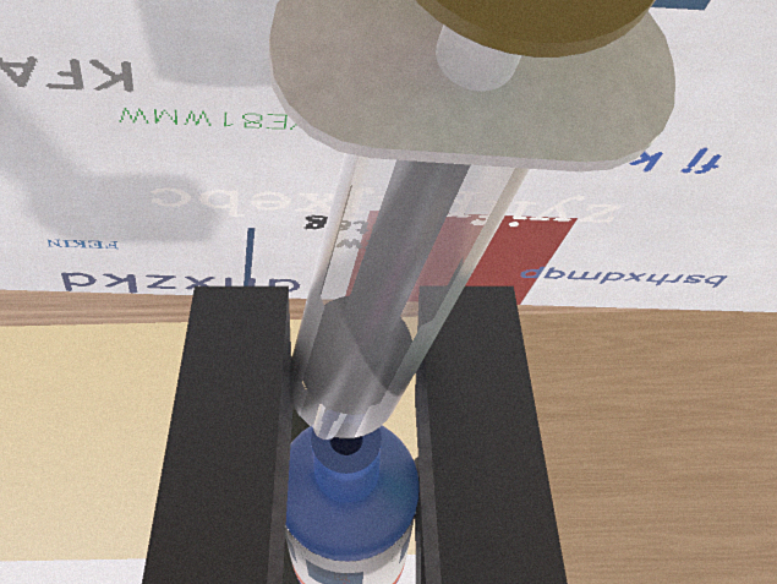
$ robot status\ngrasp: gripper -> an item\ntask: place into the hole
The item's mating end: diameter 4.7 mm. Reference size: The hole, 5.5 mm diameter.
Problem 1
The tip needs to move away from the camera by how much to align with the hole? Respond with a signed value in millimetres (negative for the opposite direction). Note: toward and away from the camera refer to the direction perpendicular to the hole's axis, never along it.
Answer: +1.5
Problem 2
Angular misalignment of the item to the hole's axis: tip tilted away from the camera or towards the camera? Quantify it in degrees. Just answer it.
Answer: Away, 1°
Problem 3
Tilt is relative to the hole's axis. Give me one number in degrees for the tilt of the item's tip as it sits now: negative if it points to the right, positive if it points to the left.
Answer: +8°
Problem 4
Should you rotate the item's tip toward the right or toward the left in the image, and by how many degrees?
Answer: Toward the right, 8°
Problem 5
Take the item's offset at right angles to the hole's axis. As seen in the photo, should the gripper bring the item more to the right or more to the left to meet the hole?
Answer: It should bring it more to the right.
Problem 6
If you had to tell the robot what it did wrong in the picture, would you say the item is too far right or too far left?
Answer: I'd say it's too far left.
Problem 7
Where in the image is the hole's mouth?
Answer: (346,438)
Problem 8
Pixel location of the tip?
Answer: (325,427)
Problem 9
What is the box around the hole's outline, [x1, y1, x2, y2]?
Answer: [329, 422, 362, 455]
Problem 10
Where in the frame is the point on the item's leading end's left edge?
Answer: (313,427)
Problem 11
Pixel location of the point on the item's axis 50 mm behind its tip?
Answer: (375,303)
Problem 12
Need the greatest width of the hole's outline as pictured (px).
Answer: 34 px
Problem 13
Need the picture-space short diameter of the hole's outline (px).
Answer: 32 px
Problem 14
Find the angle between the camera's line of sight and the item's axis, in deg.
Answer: 17°
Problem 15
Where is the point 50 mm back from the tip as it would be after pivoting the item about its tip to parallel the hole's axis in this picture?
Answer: (316,297)
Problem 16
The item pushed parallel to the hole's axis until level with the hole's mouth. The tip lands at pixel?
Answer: (327,449)
